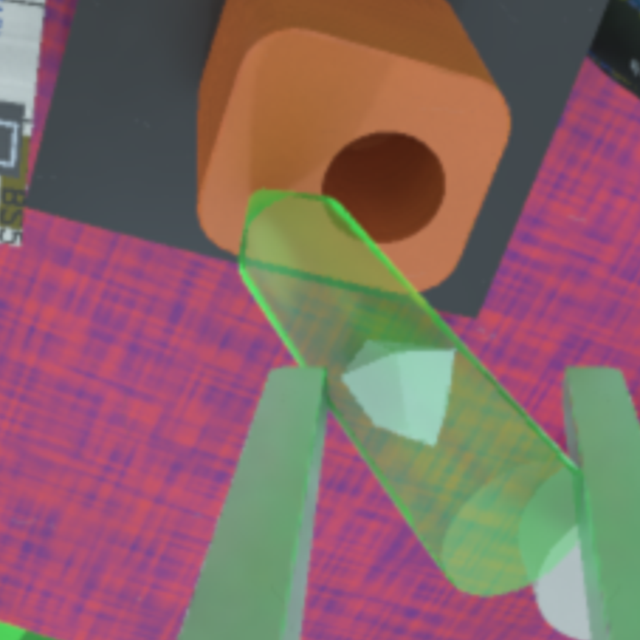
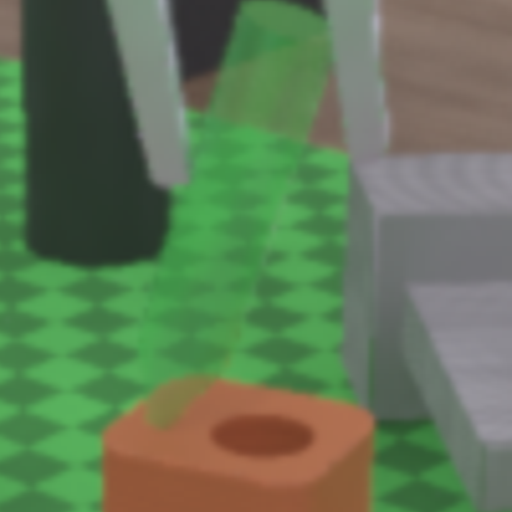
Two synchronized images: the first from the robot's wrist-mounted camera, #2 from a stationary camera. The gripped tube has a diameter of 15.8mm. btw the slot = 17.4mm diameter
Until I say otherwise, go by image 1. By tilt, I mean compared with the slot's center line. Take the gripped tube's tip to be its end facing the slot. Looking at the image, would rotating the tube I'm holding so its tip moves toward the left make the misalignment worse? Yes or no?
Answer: Yes
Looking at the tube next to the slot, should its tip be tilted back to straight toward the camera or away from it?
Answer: Its tip should be tilted back away from the camera.
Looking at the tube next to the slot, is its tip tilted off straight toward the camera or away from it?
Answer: Its tip is tilted off toward the camera.
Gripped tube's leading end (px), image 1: (261, 202)
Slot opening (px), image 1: (384, 188)
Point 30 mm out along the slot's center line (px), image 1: (417, 300)
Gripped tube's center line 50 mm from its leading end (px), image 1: (417, 404)
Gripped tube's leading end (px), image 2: (158, 423)
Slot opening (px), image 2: (262, 435)
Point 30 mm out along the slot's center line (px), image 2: (266, 263)
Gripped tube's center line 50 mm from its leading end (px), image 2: (249, 148)
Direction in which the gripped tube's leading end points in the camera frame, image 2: [-0.29, 0.86, 0.42]
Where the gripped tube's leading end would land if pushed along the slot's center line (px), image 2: (158, 430)
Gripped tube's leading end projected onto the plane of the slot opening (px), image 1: (261, 197)
